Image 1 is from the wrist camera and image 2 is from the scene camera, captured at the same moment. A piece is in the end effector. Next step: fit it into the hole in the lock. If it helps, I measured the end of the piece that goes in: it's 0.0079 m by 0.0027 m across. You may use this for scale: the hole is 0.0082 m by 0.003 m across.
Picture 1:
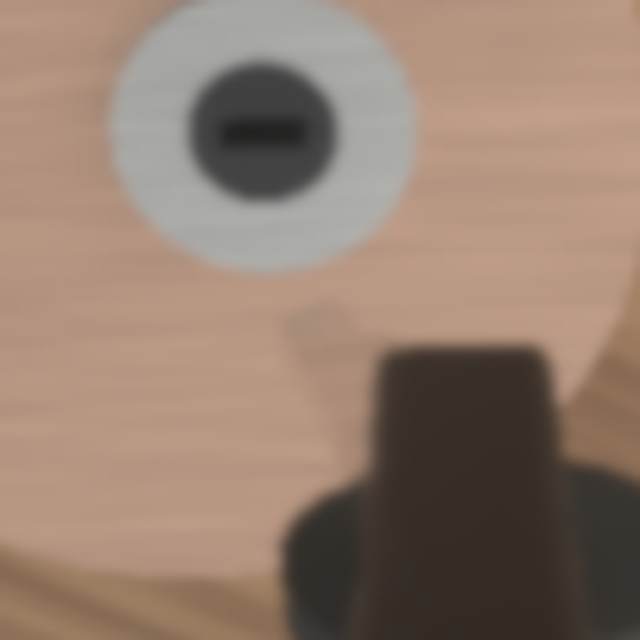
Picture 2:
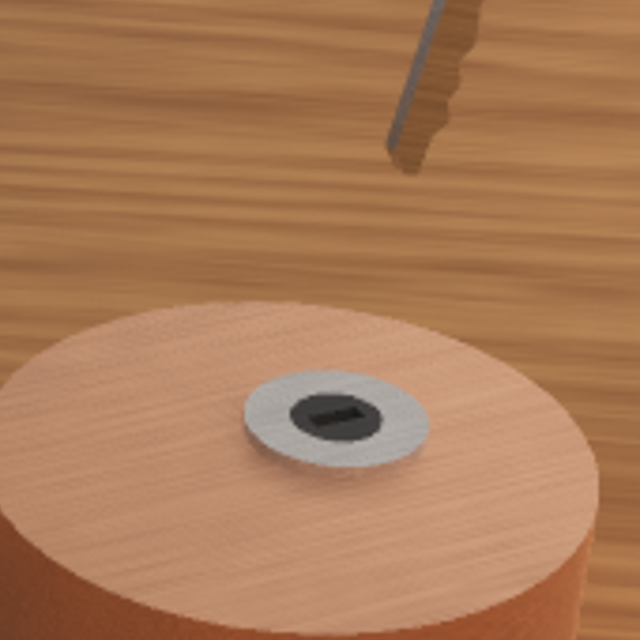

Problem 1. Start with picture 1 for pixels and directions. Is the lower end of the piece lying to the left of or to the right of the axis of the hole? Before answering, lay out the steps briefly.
Leading end at (322,319), hole at (262,133)
Gap along the axis ≈ 38.9 mm
Pushed straight in, it lands at (345,126)
Its miss has a component of 80.6 px to the right
Scale that way ≈ 11.15 px/mm
Offset = 80.6 / 11.15 = 7.2 mm
=> right

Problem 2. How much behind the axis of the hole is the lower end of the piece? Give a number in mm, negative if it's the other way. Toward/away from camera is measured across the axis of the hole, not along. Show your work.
Picture 1: leading end at (322,319), hole at (262,133)
Picture 2: leading end at (405,171), hole at (336,417)
Let g be the gap along the axis, d the offset away from picture 1's camera, and s the offset to the right in picture 1
s ≈ 7.2 mm
In picture 1 it looks 12.2 mm out along the axis: 0.37 g + 0.93 d - 0.05 s = 12.2
In picture 2 it looks 35.6 mm out along the axis: 0.86 g - 0.48 d + 0.18 s = 35.6
Solving: g = 38.8 mm, d = -1.9 mm
=> -1.9

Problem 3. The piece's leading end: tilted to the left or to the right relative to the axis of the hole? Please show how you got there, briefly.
Leading end at (322,319)
10 mm back along its center line: (357,372)
If it were straight, that would be at (315,384)
The difference has a component of 39.1 px to the right
At about 14.67 px/mm, that's 39.1 / 14.67 = 2.7 mm
Its tail end leans asin(2.7 / 10) = 16° that way, so its leading end points to the left
=> left

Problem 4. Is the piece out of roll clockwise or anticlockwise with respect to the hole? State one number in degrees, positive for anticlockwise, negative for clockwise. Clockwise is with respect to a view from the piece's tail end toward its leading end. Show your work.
Across its leading end, its midline runs from (307,321) to (338,316)
Matched to the hole, that would run from (307,321) to (338,316)
So it's rolled about 0°
=> 0

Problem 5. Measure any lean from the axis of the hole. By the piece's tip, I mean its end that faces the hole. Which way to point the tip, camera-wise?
Toward the camera.

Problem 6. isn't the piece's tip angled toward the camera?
no

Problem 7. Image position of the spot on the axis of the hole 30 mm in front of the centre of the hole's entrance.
(231,275)

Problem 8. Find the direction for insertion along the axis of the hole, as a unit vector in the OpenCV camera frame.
[-0.03, -0.53, 0.85]

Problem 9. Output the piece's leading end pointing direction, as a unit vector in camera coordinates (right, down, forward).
[-0.32, -0.44, 0.84]

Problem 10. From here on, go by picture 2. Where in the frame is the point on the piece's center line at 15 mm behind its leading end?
(439,70)

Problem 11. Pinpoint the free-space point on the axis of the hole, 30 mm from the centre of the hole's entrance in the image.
(355,237)

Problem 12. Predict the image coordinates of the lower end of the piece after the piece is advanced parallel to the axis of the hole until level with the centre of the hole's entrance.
(378,406)
